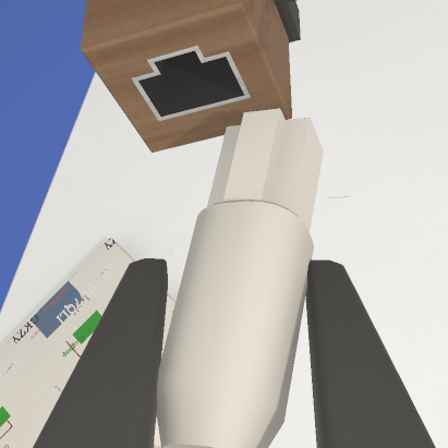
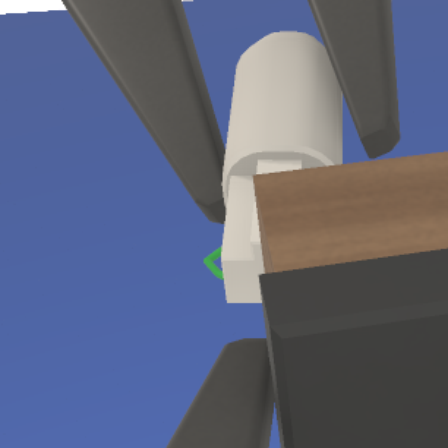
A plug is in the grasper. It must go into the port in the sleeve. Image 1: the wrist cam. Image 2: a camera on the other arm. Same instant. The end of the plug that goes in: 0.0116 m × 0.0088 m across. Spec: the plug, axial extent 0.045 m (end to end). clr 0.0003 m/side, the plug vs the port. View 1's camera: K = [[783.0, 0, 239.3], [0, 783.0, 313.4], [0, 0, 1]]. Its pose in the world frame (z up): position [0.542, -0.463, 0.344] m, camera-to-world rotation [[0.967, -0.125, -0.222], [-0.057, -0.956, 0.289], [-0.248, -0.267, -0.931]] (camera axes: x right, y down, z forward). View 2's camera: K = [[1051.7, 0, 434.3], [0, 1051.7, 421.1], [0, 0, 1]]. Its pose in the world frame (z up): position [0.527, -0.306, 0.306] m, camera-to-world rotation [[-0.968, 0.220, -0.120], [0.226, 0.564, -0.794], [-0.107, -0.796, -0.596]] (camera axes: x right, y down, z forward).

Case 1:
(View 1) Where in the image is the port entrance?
(191, 87)
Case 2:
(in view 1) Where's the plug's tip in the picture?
(275, 137)
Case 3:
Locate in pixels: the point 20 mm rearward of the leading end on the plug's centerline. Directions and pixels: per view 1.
(248, 265)
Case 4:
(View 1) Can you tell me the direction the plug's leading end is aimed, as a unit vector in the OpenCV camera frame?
[0.18, -0.88, 0.44]
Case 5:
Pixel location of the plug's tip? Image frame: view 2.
(277, 282)
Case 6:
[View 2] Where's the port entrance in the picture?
(367, 246)
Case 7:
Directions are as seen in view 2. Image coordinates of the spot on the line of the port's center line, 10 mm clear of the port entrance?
(349, 191)
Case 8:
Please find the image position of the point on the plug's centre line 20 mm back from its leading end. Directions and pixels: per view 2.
(284, 172)
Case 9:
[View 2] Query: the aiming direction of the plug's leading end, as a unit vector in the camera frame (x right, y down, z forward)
[0.05, 0.76, -0.65]
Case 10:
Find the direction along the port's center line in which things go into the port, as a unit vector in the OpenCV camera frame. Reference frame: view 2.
[0.24, 0.72, -0.65]
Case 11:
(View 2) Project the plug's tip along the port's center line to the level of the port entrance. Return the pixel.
(284, 313)
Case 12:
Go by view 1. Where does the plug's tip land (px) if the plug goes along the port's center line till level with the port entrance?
(274, 107)
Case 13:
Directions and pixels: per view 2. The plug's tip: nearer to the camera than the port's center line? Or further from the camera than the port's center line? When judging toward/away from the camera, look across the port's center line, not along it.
Further
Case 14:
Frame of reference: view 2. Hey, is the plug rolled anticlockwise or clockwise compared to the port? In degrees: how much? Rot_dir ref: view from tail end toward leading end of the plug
1° anticlockwise
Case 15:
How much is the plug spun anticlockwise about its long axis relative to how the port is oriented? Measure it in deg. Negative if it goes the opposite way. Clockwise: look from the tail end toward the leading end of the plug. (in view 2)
1
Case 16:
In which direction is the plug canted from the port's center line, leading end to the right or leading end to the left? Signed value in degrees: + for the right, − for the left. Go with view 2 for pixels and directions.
-11
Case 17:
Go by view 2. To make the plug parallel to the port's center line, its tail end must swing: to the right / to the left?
Left
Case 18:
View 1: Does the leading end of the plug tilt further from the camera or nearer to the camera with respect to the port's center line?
Nearer
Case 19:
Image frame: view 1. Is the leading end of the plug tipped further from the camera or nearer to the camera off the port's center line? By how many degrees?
2° nearer
